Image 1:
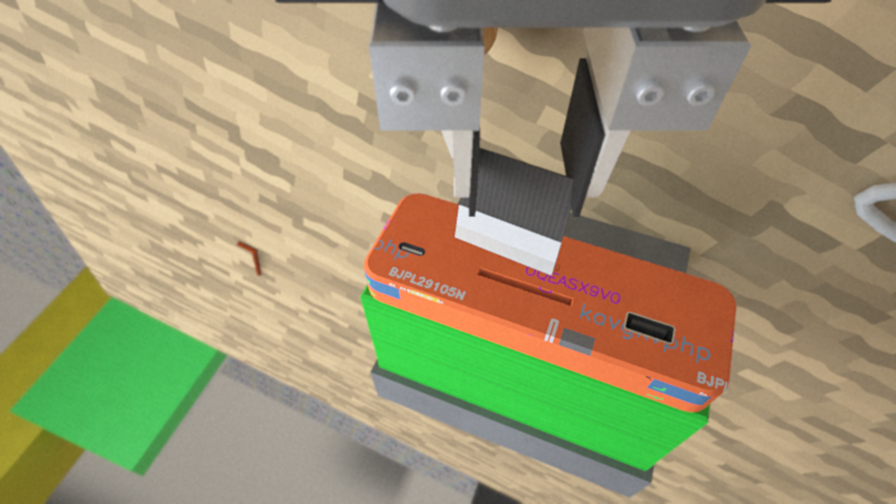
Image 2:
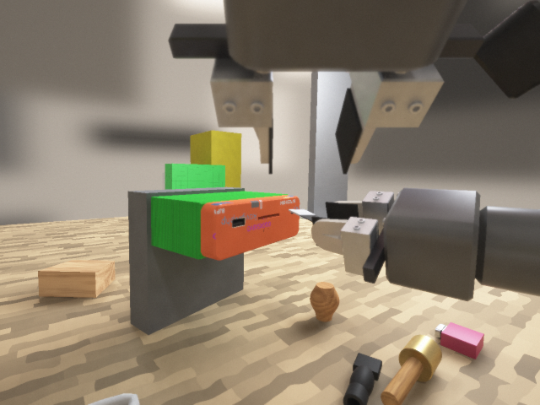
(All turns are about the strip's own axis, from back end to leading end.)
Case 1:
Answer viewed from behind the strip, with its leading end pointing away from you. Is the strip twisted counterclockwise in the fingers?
No
